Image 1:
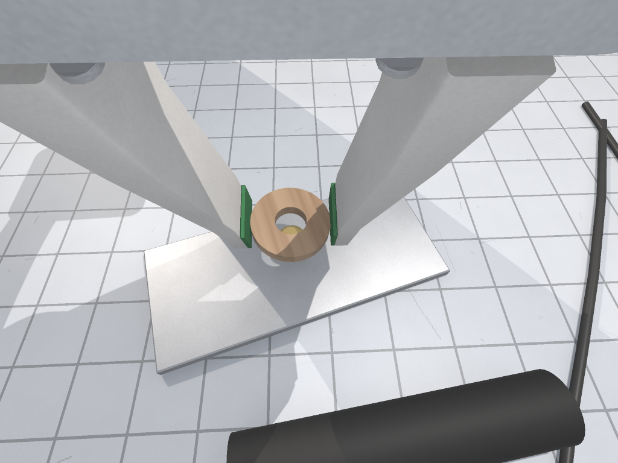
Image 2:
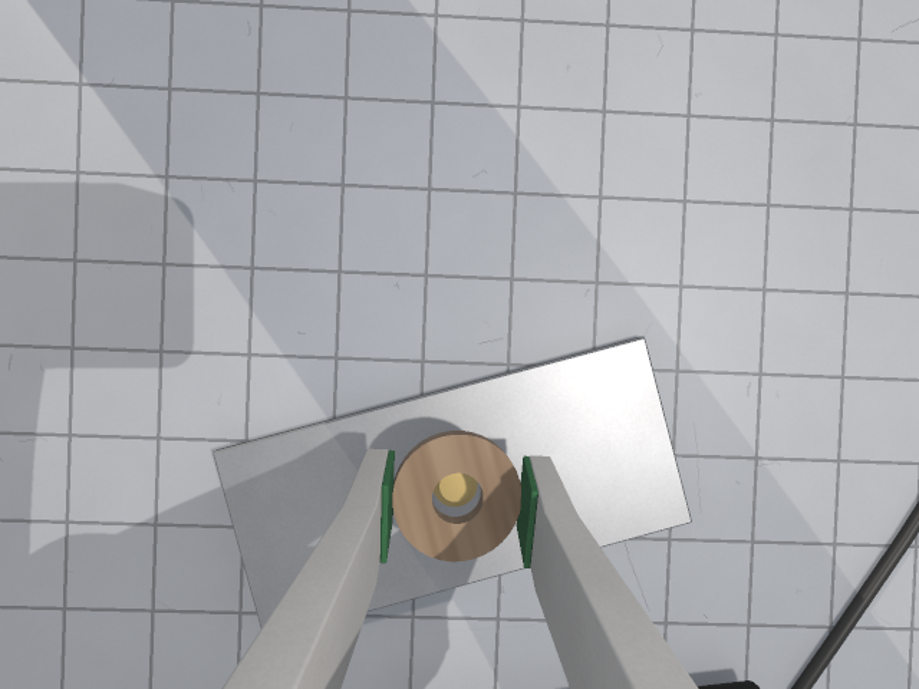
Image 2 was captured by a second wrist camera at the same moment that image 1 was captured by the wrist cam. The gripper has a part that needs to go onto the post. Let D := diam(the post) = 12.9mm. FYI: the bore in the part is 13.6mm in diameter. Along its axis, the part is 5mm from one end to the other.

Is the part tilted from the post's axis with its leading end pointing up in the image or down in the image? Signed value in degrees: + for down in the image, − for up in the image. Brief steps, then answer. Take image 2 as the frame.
Leading end at [455, 492]
10 mm back along its center line: [459, 504]
If it were straight, that would be at [456, 502]
The difference has a component of 2.3 px down in the image
At about 3.9 px/mm, that's 2.3 / 3.9 = 0.6 mm
Its tail end leans asin(0.6 / 10) = 3° that way, so its leading end points up in the image
Answer: -3
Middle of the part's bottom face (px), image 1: [290, 226]
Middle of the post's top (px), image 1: [291, 234]
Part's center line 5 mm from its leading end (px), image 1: [290, 220]
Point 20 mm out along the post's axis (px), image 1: [288, 209]
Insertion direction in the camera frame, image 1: [-0.01, 0.53, 0.85]
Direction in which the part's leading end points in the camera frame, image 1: [-0.08, 0.49, 0.87]
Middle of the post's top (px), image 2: [455, 486]
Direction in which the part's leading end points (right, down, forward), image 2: [-0.10, -0.07, 0.99]
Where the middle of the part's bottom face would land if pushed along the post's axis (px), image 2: [455, 486]
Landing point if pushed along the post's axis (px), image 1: [291, 234]

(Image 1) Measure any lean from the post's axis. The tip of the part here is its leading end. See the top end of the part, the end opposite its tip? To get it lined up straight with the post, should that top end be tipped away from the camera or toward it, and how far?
Away from the camera, 3 degrees.

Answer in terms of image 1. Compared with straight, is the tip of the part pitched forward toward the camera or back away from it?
The tip is pitched back away from the camera.
